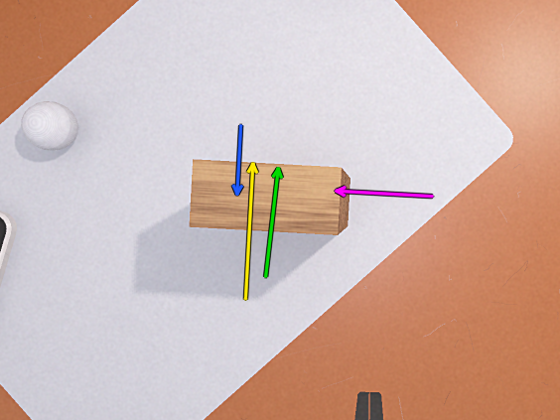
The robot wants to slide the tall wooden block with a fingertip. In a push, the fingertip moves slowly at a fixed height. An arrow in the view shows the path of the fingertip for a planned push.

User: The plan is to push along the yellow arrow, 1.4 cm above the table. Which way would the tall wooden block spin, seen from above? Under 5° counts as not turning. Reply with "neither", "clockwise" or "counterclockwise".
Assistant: clockwise
